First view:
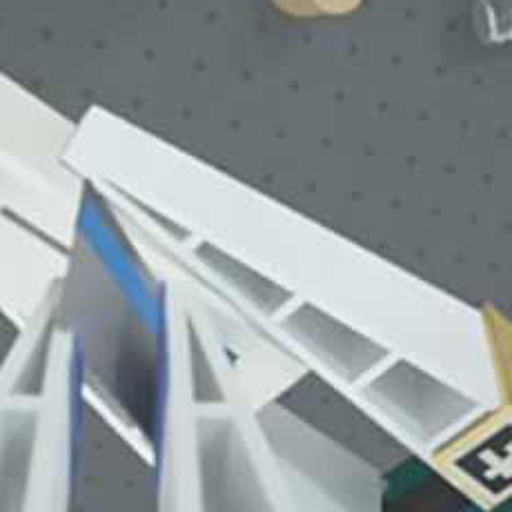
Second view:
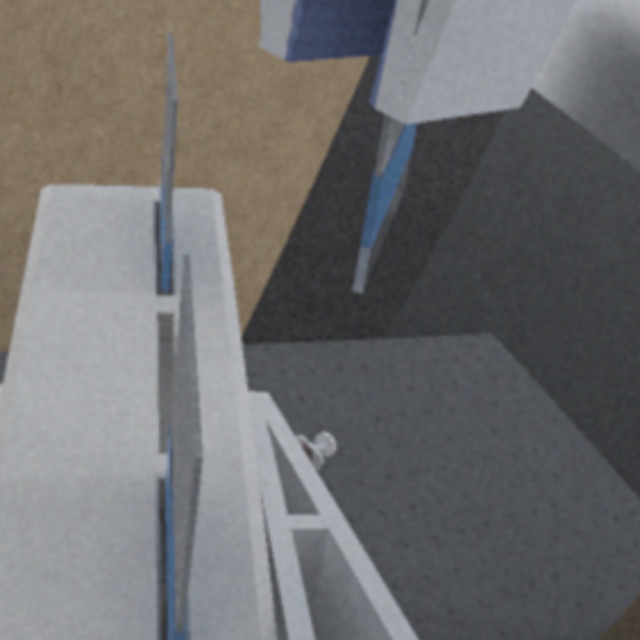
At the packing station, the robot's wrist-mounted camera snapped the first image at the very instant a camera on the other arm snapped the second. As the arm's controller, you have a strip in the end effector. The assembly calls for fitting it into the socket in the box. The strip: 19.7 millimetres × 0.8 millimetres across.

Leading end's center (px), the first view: (126, 239)
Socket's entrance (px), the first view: (59, 248)
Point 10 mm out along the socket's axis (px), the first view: (49, 292)
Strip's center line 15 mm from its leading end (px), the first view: (117, 320)
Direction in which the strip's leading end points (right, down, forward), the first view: [0.07, -0.52, 0.85]
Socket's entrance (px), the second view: (167, 374)
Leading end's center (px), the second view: (381, 233)
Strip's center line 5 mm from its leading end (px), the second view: (391, 181)
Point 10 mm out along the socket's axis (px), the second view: (173, 285)
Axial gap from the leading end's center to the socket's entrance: 15.9 mm
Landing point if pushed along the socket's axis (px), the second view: (353, 378)
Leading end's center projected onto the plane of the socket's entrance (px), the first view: (134, 169)
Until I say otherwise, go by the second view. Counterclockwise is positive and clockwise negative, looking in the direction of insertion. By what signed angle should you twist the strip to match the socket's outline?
+23°
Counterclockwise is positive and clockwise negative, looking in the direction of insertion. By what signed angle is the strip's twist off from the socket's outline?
-23°
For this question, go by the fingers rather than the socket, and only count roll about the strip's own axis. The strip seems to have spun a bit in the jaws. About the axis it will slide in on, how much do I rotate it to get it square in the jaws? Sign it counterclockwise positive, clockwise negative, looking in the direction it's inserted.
-31°
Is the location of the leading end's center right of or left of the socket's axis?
Right
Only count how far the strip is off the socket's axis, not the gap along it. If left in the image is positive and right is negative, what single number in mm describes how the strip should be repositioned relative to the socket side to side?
+17.4 mm
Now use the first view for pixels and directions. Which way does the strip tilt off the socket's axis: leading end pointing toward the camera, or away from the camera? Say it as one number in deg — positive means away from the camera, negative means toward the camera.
0
